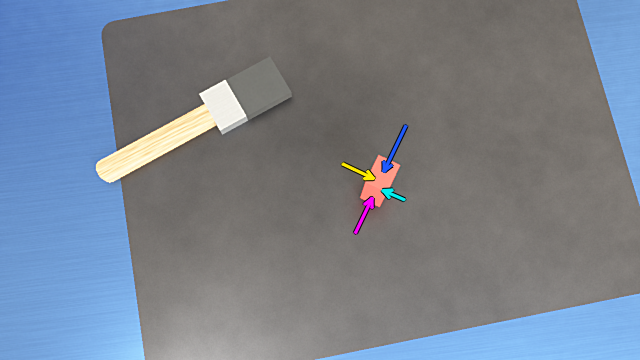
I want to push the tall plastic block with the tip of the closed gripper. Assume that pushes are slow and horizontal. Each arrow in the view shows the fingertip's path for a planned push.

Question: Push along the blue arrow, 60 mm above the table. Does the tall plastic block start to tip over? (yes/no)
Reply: yes
